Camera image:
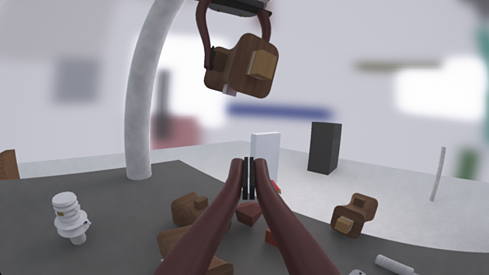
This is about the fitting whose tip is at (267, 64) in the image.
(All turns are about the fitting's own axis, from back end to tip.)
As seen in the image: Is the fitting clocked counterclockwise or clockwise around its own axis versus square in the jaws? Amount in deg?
Clockwise, 9°
